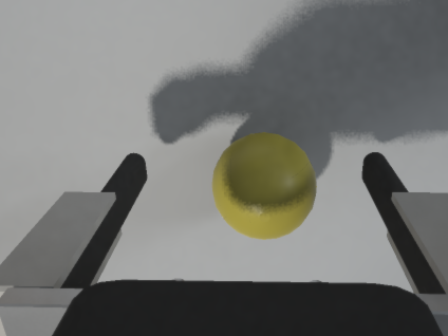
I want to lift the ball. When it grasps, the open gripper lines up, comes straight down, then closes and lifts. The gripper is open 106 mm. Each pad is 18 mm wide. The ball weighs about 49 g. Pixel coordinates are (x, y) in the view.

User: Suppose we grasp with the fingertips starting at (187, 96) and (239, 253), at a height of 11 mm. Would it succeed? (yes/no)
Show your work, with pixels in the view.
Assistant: Way in: clear.
The fingers overlap it by 34 mm from their tips.
They meet a corner or a slope.
That's too steep for friction to hold.
Answer: no
